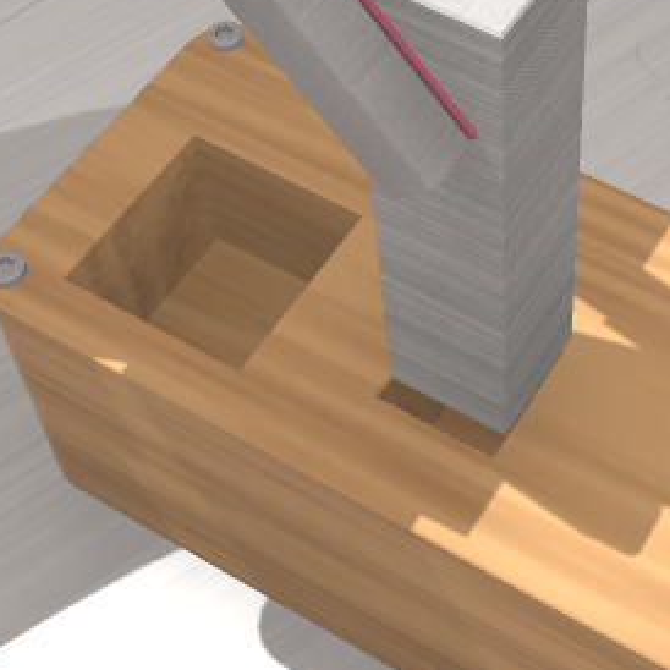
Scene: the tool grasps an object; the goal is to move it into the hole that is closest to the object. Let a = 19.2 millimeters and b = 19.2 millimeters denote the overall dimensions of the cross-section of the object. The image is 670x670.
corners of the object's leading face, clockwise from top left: (460, 283), (571, 337), (505, 437), (390, 378)
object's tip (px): (481, 357)

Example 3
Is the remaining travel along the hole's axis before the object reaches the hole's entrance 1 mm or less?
no
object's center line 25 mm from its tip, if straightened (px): (479, 257)
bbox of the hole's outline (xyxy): [377, 299, 559, 454]
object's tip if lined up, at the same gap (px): (468, 358)
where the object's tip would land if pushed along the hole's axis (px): (482, 373)
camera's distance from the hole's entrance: 25.3 cm

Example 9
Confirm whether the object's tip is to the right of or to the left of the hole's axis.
right

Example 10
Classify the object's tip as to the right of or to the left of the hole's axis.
right

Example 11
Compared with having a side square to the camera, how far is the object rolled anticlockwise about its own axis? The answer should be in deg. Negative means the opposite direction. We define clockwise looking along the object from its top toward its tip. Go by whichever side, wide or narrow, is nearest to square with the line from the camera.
-32
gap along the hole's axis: 4.4 mm
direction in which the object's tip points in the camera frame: [-0.01, 0.64, 0.77]
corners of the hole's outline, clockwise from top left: (447, 299), (559, 353), (492, 454), (377, 395)
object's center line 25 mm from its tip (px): (479, 257)
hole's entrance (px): (469, 374)
